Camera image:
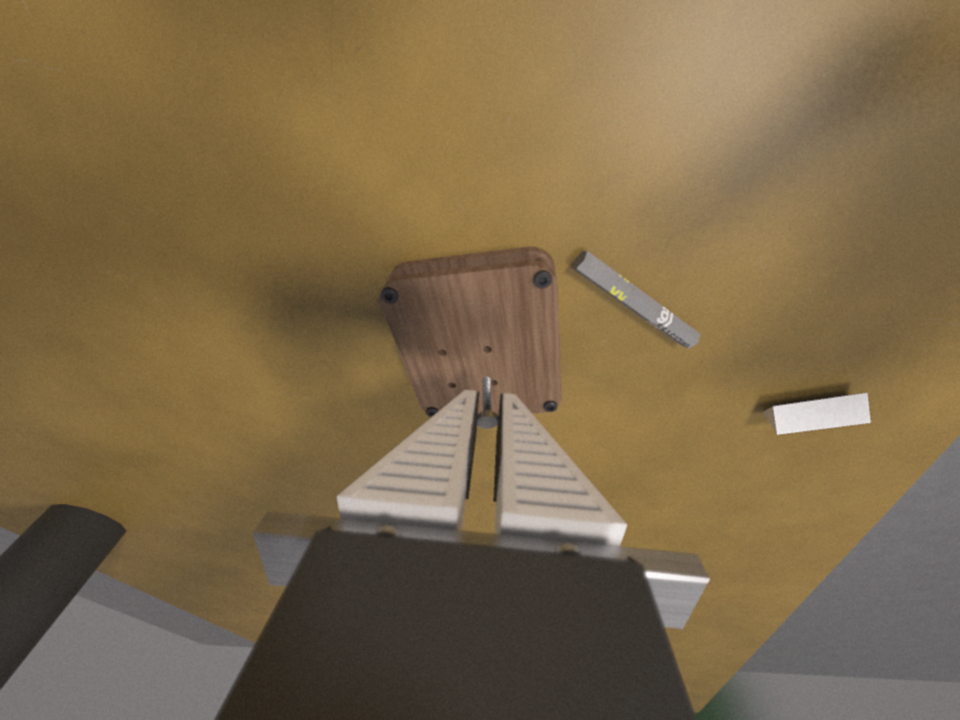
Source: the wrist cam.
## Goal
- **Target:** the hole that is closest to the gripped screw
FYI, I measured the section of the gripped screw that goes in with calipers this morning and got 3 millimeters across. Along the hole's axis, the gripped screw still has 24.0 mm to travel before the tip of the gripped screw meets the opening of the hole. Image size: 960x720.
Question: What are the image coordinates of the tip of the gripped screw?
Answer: (486, 379)
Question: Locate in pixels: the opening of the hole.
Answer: (487, 349)
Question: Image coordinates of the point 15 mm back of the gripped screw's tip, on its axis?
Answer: (487, 411)
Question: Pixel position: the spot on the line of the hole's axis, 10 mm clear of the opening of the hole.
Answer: (485, 365)
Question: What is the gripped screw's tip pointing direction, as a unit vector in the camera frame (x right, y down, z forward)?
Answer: [-0.01, -0.70, 0.72]
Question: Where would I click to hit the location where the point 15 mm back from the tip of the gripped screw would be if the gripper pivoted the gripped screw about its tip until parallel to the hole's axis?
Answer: (483, 409)
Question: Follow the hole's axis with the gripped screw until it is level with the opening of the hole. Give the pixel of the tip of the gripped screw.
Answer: (490, 339)
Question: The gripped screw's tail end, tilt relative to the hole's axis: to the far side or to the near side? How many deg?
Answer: Far side, 3 degrees
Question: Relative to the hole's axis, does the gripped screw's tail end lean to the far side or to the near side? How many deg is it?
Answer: Far side, 3 degrees
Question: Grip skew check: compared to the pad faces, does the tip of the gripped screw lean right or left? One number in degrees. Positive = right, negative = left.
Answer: -5
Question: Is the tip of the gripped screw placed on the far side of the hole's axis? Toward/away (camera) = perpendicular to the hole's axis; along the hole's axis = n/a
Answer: No
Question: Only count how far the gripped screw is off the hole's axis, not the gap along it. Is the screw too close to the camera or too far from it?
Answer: Too close
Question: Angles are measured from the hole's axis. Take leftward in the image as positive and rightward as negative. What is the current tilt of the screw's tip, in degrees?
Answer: 5°
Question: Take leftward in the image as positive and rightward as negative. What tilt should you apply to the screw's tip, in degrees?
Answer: -5°
